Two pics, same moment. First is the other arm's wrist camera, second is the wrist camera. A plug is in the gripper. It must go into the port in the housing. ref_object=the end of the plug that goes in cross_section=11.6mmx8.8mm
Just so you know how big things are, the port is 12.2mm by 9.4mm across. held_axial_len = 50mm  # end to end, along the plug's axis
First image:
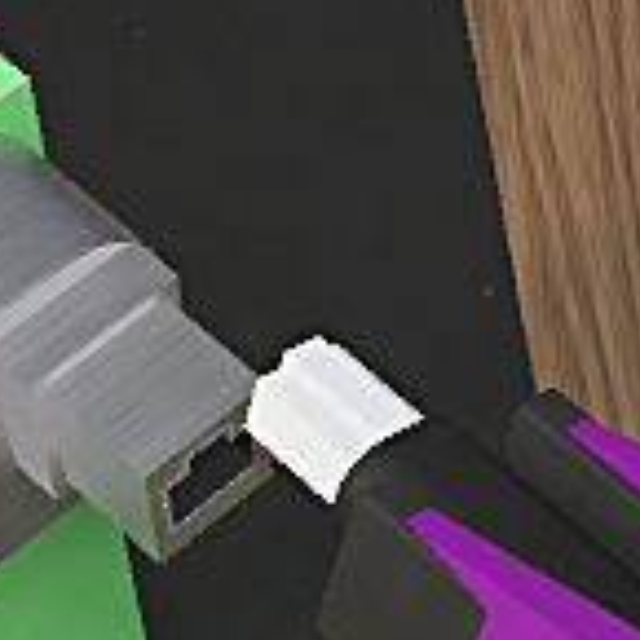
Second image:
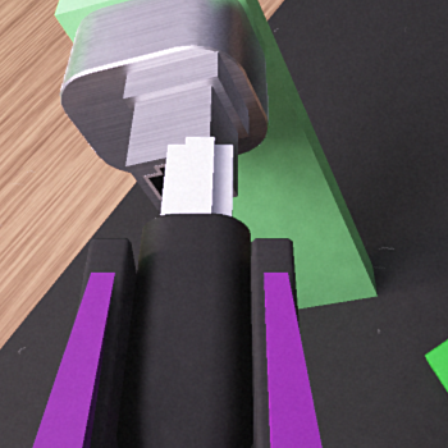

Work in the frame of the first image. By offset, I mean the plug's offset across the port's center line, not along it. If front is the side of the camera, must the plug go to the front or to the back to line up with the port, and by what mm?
To the back, 7.3 mm.

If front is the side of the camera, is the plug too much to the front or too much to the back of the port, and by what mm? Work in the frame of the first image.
Too much to the front, 7.3 mm.

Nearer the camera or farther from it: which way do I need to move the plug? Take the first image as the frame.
Farther from it.

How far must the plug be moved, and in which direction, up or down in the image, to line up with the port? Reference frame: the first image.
12.8 mm down

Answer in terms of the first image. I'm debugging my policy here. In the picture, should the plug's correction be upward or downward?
Downward

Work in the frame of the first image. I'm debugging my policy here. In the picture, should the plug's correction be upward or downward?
Downward

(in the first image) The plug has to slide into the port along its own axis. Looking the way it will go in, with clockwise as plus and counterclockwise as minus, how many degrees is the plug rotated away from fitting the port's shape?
+19°
